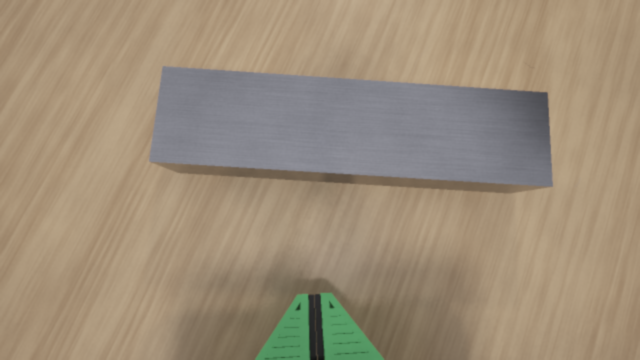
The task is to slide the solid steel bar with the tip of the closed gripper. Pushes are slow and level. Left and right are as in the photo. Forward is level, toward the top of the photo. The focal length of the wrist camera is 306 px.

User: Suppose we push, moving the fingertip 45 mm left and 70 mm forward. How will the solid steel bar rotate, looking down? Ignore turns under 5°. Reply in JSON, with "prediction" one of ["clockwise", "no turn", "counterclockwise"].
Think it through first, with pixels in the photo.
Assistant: The push goes from [314, 300] to [212, 134].
In the photo, it goes mostly up.
The center of mass is at [351, 135].
The push's line passes left of the center of mass.
Pushing up, left of the center of mass, turns it clockwise.
Answer: {"prediction": "clockwise"}
